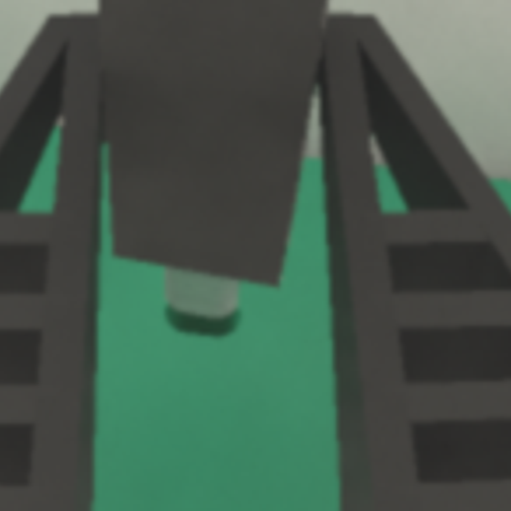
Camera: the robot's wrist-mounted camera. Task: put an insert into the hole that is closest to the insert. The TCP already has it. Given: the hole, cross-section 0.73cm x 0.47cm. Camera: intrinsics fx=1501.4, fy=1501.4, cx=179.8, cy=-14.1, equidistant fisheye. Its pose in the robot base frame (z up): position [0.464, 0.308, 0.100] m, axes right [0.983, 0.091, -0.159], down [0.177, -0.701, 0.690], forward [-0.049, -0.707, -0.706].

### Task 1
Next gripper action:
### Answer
Turn the insert 3° counterclockwise, as seen from its rear end. Move the insert 6.0 mm farther from the camera. Then slide it straight in.
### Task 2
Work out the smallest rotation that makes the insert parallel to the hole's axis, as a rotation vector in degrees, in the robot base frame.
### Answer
[0, 0, 1]
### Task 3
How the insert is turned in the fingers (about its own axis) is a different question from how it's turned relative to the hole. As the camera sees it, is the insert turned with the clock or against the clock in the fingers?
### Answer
with
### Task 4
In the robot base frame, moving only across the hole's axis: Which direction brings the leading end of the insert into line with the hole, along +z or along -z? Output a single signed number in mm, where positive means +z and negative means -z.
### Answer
-6.0
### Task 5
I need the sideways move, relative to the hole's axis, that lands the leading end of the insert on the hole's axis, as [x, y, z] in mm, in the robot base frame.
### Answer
[-0.6, -0.1, -6.0]
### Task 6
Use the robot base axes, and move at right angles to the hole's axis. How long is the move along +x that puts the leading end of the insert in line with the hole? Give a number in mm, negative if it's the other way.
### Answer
-0.6
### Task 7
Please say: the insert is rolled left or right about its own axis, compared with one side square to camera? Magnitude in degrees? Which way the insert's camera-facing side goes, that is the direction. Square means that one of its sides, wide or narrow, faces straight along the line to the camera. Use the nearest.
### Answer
9° left
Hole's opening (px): (202, 314)
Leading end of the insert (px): (201, 296)
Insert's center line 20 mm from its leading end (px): (209, 151)
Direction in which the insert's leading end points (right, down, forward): [-0.02, 0.71, 0.71]
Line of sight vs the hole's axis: 33°
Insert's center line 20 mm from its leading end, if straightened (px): (203, 149)
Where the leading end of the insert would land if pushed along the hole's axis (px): (199, 368)
